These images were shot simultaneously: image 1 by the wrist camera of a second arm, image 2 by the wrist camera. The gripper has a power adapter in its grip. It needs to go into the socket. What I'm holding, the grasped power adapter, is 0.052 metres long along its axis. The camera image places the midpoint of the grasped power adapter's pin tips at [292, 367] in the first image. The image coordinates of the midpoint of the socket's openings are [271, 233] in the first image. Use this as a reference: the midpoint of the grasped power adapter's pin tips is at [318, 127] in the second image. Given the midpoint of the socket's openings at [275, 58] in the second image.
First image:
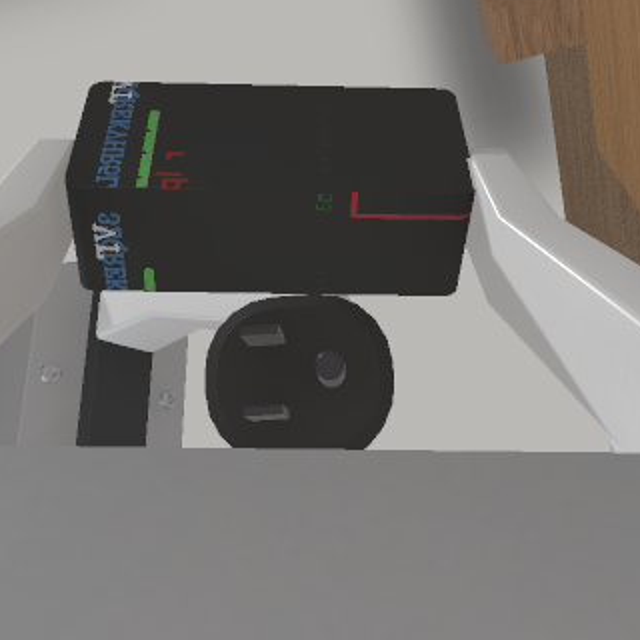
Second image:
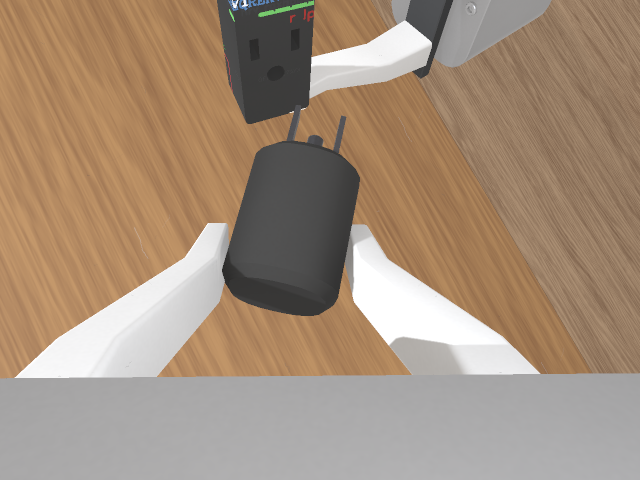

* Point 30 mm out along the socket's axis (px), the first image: [268, 366]
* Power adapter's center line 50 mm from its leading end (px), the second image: [279, 290]
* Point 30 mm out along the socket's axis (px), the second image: [313, 132]
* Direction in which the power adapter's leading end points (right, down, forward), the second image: [0.19, -0.90, 0.38]
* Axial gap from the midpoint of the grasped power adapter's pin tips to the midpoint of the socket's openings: 26.0 mm
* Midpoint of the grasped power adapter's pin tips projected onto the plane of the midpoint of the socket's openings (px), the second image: [285, 65]
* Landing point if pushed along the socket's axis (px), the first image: [297, 249]
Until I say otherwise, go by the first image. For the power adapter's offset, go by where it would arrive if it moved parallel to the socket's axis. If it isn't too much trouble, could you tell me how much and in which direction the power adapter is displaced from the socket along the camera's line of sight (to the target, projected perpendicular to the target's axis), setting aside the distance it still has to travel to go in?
3.3 mm toward the camera
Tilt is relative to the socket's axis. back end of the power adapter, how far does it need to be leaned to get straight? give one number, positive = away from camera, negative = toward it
-34°
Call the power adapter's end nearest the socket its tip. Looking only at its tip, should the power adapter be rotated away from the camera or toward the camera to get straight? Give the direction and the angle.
Away from the camera, 34°
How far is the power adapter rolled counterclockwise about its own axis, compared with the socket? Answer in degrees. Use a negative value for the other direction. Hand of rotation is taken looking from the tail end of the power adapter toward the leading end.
-3
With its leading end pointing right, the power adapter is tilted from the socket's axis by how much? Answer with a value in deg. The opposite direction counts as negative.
-4
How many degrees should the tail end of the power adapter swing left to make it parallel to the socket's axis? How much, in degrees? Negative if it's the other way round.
4
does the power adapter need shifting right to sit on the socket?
no
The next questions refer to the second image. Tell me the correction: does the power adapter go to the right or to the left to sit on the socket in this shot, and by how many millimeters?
To the left, 1.8 millimeters
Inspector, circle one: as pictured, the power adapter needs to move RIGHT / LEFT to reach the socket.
Left
